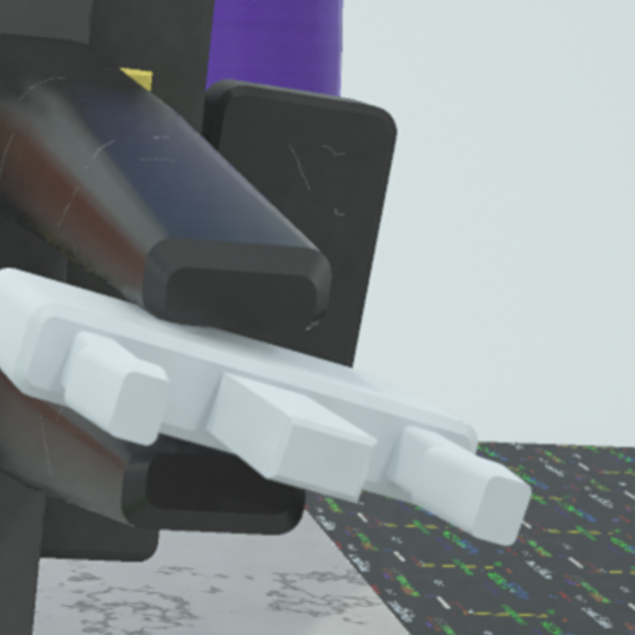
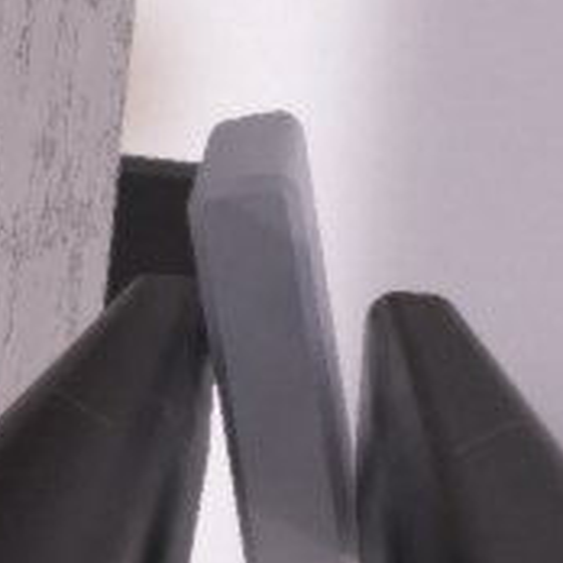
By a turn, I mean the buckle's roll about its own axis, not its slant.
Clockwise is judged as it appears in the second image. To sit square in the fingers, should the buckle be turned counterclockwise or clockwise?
clockwise
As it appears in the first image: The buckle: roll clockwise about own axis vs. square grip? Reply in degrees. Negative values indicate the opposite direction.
12
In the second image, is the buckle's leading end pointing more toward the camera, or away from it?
away
